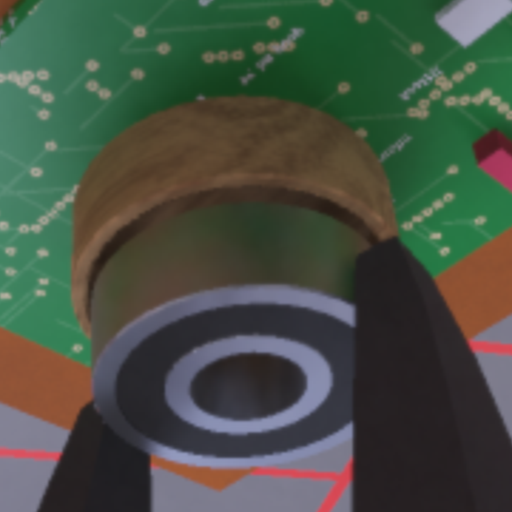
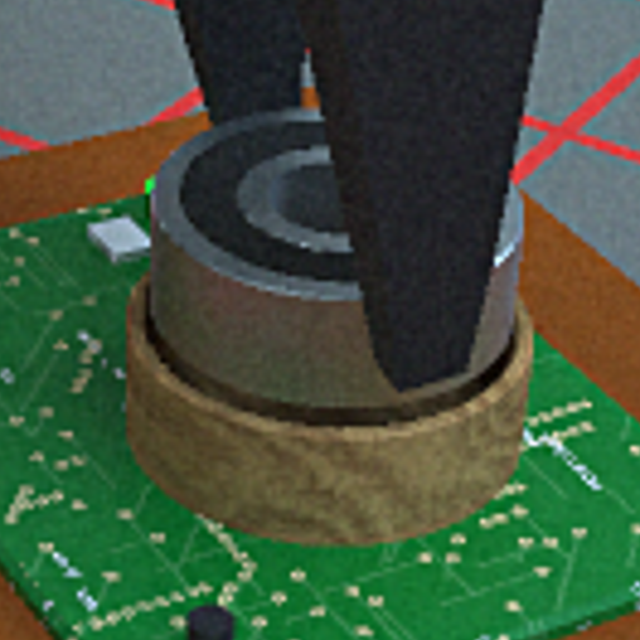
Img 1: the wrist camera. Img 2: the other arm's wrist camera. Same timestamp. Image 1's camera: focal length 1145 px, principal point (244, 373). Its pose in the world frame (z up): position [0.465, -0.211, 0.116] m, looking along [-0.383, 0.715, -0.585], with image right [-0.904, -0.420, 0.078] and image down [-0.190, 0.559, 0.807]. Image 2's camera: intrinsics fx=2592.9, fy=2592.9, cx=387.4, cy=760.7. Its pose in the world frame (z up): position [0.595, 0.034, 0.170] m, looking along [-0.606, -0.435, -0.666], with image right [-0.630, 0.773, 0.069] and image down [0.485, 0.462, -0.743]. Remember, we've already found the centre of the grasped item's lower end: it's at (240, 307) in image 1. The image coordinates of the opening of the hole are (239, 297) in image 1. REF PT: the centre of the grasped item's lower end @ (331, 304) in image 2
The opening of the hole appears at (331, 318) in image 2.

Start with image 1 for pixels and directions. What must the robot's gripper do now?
It's lined up and straight, so push it straight in.
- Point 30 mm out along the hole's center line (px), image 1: (259, 499)
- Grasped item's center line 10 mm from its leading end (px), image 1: (246, 370)
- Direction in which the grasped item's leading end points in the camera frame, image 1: [-0.08, -0.81, 0.58]
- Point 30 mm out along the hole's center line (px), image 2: (347, 55)
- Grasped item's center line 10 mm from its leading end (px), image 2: (337, 220)
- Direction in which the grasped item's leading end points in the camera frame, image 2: [-0.07, 0.74, 0.67]
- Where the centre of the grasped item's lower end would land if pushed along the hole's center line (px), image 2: (331, 318)
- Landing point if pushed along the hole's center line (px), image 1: (239, 297)

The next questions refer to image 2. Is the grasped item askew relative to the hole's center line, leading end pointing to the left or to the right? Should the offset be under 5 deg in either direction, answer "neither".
neither
